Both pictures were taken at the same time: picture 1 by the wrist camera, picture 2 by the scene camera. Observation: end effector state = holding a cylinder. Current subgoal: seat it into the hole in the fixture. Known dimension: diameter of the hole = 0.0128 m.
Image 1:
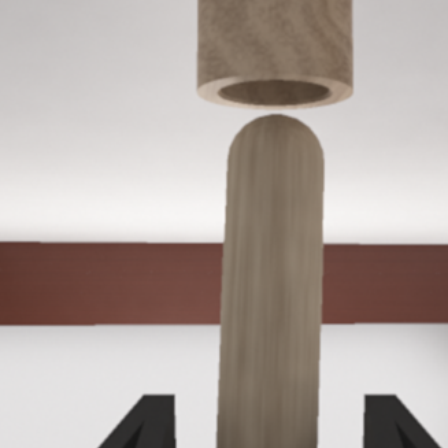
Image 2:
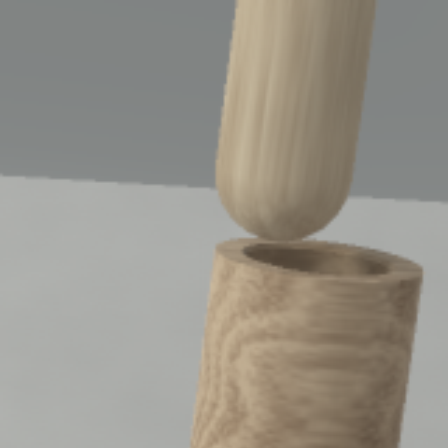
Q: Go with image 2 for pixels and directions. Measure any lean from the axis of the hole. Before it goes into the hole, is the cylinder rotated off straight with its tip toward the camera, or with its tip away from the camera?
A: It's rotated with its tip toward the camera.

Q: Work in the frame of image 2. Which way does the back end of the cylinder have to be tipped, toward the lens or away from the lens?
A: Toward the lens

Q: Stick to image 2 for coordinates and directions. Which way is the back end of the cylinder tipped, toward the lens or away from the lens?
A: Away from the lens

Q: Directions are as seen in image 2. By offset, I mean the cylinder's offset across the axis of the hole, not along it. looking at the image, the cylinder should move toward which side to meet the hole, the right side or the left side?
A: the right side

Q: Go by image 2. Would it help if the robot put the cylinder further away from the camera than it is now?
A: Yes
